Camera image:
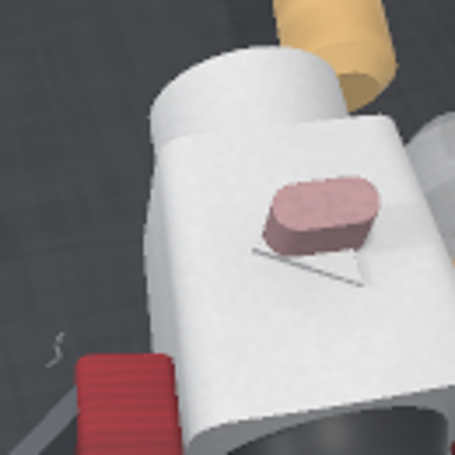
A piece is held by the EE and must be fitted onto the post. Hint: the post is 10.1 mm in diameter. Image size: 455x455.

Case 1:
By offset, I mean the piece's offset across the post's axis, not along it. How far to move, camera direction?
3.2 mm away from the camera.
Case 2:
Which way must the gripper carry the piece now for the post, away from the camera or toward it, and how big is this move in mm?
Away from the camera, 3.2 mm.
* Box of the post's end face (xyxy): [312, 72, 379, 112]
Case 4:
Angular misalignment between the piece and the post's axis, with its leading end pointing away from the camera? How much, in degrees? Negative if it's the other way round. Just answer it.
-2
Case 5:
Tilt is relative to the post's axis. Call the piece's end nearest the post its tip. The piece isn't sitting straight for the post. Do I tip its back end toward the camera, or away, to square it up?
Toward
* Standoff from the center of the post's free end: 1.3 mm
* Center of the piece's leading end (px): (244,104)
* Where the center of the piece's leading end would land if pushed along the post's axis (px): (242,92)
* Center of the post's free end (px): (345,93)
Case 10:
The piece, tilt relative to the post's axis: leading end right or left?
Left
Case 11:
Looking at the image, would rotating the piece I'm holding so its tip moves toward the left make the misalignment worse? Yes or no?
Yes
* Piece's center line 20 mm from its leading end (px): (292,306)
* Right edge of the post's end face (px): (379,86)
